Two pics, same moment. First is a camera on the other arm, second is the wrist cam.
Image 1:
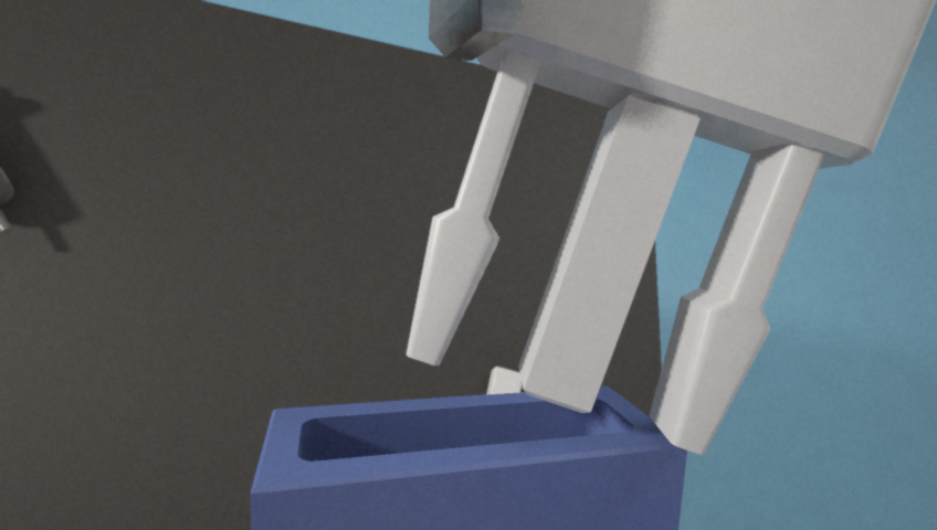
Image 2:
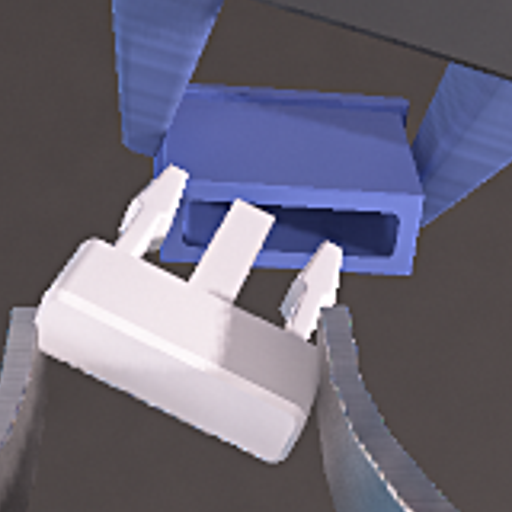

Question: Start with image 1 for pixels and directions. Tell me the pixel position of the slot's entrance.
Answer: (471, 424)
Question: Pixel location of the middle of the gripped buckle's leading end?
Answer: (550, 392)
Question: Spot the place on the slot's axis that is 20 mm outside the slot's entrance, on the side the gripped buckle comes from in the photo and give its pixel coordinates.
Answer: (480, 228)
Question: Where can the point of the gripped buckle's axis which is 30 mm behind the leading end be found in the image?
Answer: (658, 94)
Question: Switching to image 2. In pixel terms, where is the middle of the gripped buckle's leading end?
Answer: (247, 225)
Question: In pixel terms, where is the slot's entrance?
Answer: (291, 229)
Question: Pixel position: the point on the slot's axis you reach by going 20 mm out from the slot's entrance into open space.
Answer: (299, 300)
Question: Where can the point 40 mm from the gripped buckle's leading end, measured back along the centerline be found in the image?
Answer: (173, 362)
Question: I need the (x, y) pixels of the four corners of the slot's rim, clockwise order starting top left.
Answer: (184, 199), (401, 213), (393, 258), (181, 246)
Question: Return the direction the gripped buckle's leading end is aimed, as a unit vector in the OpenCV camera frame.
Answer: [0.26, -0.50, 0.82]
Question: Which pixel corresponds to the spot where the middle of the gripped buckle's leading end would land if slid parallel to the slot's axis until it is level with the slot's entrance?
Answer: (246, 211)
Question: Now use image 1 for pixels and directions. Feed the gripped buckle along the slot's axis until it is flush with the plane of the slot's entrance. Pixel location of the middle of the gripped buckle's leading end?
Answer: (547, 431)
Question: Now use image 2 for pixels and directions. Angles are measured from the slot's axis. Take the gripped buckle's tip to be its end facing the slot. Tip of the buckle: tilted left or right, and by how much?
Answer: Right by 15°
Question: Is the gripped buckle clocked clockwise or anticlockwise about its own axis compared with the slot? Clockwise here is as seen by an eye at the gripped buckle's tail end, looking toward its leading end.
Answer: Clockwise
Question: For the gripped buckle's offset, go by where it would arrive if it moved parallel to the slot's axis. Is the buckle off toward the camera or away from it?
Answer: toward
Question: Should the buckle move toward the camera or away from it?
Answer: away
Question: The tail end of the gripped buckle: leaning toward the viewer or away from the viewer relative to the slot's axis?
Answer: Toward
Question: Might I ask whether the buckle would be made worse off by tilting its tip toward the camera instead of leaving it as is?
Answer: No
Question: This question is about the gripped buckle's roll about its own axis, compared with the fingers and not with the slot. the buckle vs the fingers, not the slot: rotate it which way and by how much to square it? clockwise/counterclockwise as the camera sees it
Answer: counterclockwise, 21°
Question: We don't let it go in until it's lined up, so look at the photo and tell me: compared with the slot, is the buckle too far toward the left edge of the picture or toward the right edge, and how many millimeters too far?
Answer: Toward the left edge, 6.5 mm
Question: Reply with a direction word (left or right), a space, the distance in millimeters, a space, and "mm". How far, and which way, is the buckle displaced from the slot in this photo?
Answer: left 6.5 mm
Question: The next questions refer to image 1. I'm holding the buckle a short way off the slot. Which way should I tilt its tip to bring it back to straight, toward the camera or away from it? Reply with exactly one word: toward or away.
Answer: away
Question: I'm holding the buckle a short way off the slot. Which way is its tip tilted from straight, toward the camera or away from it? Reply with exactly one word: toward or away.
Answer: toward
